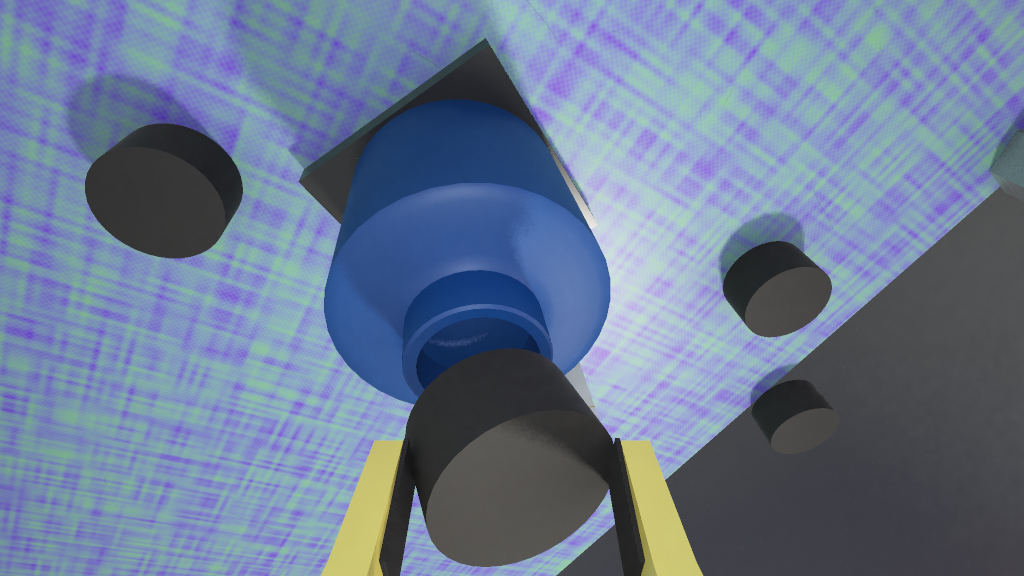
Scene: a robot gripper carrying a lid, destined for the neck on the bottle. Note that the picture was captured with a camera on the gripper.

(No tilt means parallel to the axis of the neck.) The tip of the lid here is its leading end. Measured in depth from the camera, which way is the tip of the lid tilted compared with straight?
Away from the camera

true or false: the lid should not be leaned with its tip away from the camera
true

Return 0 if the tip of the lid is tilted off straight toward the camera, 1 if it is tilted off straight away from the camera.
1

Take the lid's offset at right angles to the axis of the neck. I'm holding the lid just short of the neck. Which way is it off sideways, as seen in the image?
Right.

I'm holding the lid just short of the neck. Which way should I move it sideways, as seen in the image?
Left.

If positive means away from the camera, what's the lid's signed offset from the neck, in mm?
+7 mm

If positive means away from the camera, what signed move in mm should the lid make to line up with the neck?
-7 mm

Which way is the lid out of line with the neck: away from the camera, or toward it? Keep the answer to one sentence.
It is out of line away from the camera.

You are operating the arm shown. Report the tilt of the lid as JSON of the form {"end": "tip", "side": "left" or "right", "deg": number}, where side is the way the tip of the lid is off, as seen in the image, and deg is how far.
{"end": "tip", "side": "left", "deg": 13}

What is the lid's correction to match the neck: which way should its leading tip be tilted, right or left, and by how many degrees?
Right, 13 degrees

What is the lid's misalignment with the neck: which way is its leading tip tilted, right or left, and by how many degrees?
Left, 13 degrees
